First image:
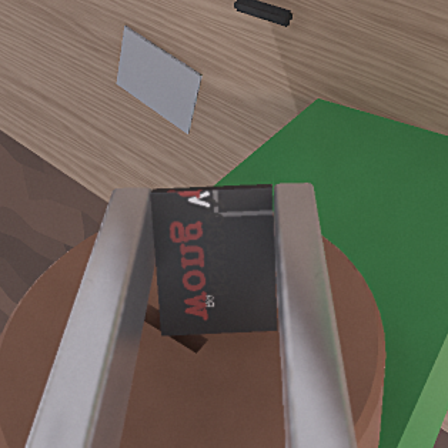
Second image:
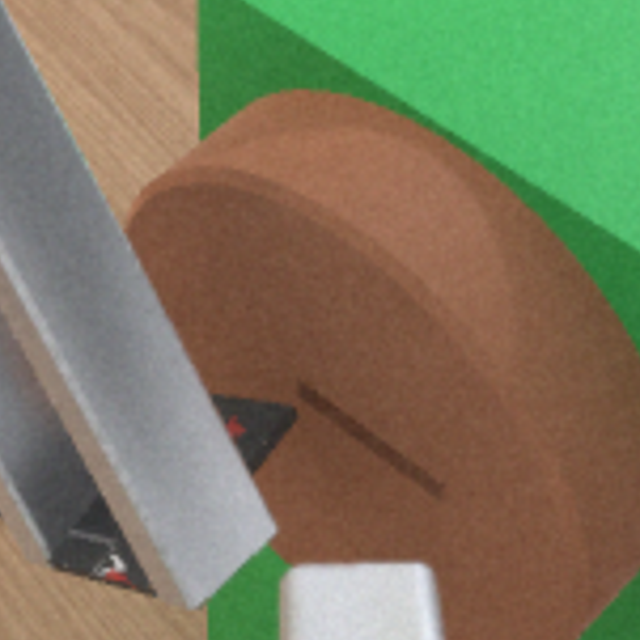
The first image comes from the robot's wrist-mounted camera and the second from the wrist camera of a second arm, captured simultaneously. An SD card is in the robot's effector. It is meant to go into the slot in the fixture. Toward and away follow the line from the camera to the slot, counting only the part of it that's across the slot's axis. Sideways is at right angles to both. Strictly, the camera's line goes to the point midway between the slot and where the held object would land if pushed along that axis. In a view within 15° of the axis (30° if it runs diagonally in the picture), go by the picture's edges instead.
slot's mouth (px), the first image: [157, 319]
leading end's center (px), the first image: [219, 330]
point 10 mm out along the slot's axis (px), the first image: [154, 285]
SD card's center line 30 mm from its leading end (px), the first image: [212, 197]
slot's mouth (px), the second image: [369, 439]
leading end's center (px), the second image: [242, 401]
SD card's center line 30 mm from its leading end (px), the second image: [109, 567]
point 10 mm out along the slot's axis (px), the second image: [321, 485]
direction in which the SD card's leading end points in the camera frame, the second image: [0.58, -0.63, 0.52]
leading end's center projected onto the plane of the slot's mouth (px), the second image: [274, 373]
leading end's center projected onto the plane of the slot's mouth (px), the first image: [221, 354]
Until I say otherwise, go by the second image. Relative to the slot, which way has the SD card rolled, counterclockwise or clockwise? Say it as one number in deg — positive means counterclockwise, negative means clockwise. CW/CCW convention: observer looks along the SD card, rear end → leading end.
35
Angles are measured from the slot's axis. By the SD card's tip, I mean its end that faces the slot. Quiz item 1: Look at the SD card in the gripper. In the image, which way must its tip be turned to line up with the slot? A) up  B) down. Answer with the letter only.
B
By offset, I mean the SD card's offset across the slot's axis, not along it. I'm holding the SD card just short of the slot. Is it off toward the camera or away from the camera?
It's off away from the camera.
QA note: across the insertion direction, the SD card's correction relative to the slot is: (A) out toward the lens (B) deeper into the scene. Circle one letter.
A
